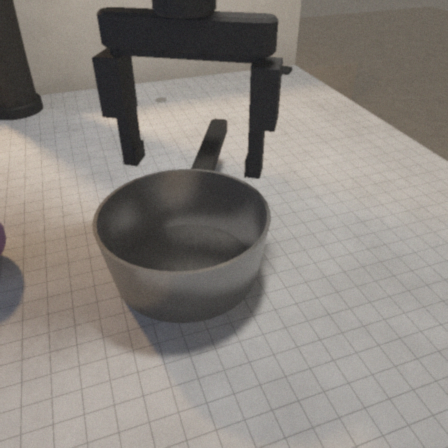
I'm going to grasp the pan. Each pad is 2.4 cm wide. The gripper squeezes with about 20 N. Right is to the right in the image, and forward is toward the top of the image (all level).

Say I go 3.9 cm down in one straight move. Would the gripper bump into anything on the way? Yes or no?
Yes
